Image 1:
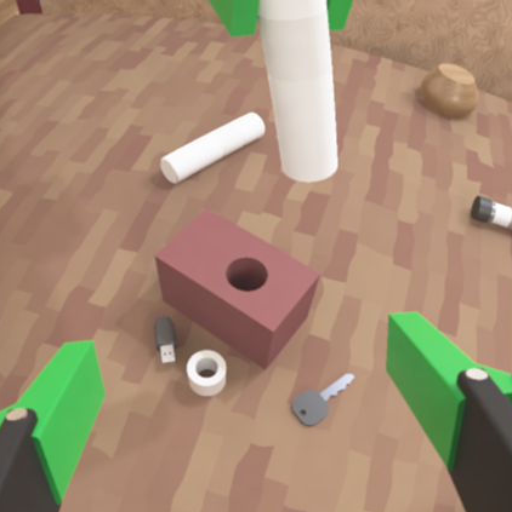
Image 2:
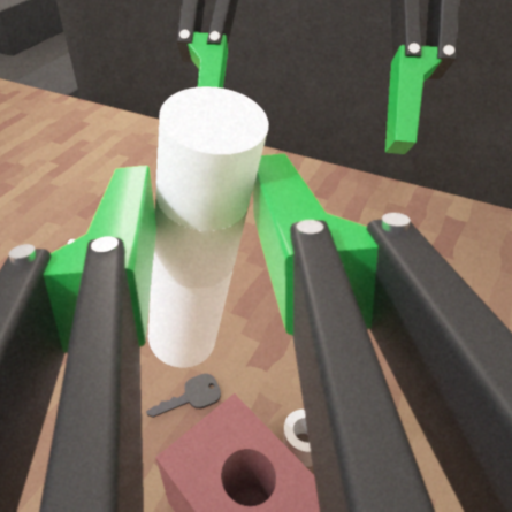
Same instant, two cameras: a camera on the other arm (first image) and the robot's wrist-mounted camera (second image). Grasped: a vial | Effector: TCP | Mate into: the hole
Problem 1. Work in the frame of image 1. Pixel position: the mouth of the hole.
(246, 274)
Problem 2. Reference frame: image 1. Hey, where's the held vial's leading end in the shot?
(309, 166)
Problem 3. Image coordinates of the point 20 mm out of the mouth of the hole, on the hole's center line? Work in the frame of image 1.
(248, 253)
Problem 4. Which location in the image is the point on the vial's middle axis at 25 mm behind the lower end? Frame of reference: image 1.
(305, 120)
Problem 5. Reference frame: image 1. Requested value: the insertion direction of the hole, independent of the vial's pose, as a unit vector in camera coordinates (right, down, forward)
[-0.01, 0.43, 0.90]
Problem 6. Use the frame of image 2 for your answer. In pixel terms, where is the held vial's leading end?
(181, 337)
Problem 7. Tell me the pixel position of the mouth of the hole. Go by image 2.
(248, 476)
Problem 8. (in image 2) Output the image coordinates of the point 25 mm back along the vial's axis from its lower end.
(187, 299)
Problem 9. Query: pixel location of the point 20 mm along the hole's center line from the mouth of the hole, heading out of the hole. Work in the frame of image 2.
(247, 455)
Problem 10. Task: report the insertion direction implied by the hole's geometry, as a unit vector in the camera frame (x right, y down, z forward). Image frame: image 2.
[0.09, 0.79, 0.61]
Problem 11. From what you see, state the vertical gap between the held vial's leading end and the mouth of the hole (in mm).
91.1
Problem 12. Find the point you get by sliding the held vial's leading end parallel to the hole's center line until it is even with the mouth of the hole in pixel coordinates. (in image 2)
(200, 454)
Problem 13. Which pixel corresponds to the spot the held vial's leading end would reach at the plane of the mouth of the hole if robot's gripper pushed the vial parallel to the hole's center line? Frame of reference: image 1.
(287, 281)
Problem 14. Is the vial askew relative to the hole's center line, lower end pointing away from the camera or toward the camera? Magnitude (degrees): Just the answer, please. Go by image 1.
3° toward
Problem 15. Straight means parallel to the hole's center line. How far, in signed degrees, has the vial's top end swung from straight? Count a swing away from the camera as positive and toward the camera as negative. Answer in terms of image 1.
+3°
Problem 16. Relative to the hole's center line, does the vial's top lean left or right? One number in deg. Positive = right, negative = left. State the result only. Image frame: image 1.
-12
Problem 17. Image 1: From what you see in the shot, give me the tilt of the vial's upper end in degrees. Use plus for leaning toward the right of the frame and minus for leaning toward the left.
-12°
